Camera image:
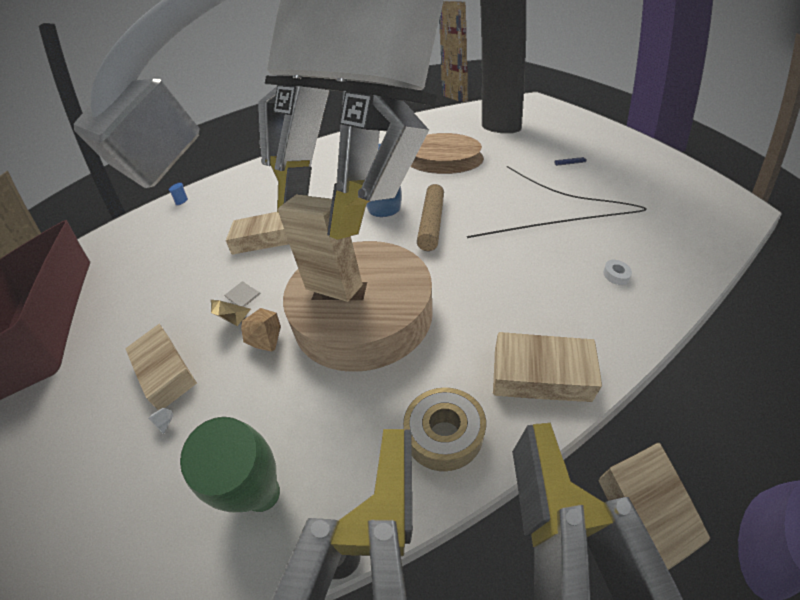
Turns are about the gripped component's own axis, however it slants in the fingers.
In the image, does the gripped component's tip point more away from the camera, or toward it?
Away
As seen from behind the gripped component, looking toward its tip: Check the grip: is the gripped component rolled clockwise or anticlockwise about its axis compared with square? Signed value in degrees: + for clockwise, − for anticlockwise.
-9.0
